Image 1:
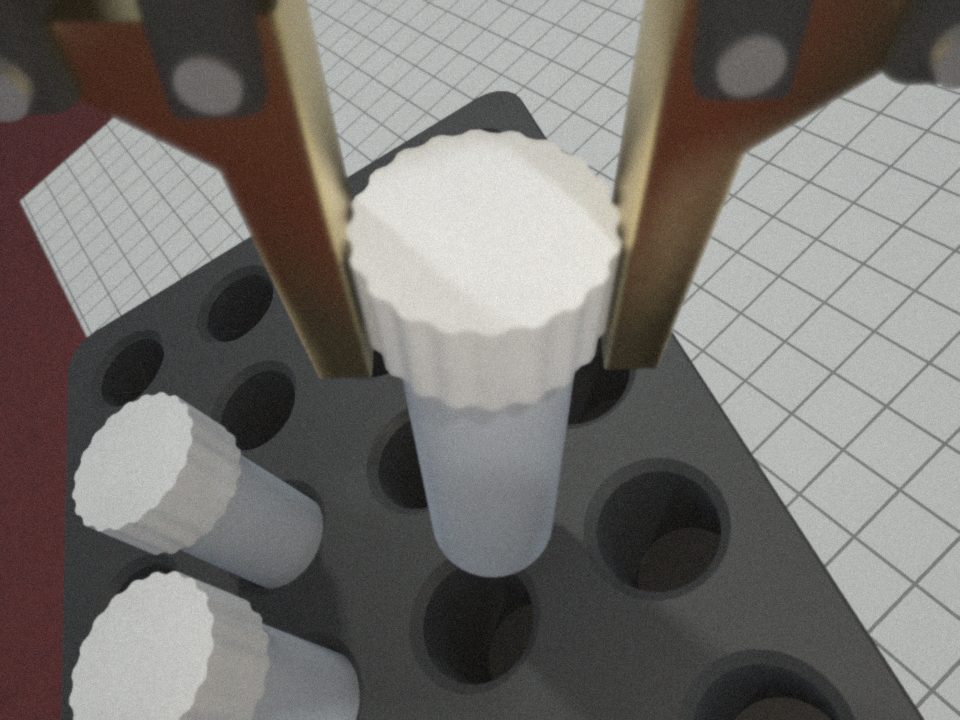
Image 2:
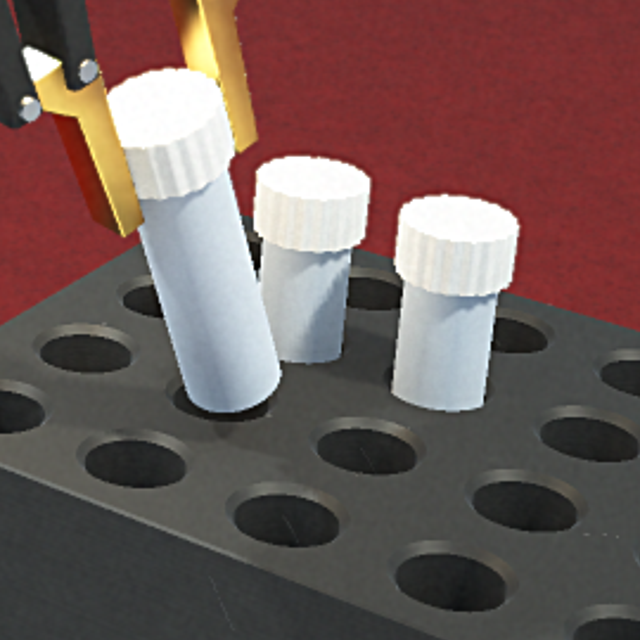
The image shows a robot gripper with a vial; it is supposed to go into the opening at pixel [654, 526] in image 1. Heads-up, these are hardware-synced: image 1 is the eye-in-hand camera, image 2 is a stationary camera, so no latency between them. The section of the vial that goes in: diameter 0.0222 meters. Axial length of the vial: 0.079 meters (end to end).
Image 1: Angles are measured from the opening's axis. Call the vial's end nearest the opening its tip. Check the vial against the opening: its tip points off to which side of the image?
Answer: Left

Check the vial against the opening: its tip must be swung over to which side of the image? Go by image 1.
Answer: Right

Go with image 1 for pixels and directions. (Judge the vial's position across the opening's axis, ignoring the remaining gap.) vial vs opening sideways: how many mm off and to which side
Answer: 27.3 mm, left

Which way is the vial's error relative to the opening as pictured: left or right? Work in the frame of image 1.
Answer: Left

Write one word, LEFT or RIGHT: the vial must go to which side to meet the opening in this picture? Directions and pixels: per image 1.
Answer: RIGHT
